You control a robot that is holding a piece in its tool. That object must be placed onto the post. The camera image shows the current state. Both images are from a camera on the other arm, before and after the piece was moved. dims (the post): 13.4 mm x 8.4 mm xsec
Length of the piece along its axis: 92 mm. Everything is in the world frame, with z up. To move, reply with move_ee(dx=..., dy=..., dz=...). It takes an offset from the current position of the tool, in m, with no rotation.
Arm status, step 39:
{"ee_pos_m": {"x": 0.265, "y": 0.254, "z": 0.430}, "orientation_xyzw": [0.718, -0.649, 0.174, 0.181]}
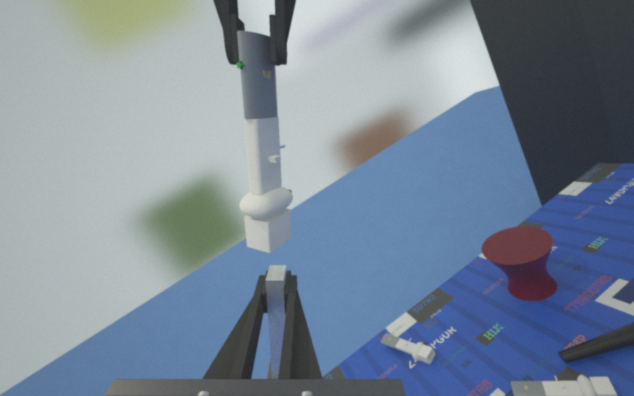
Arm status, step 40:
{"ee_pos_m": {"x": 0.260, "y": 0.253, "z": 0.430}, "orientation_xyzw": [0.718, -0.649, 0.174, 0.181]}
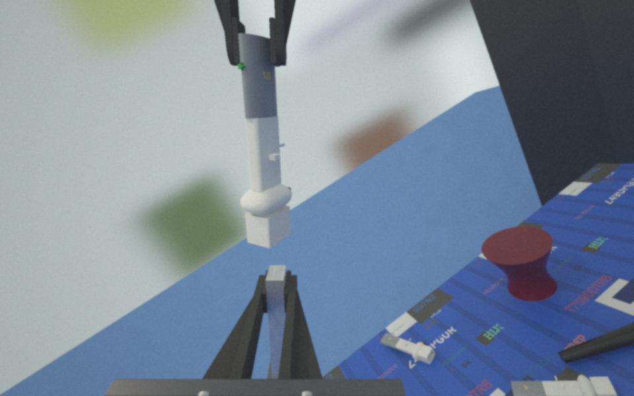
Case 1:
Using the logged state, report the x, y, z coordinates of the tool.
{"x": 0.260, "y": 0.253, "z": 0.430}
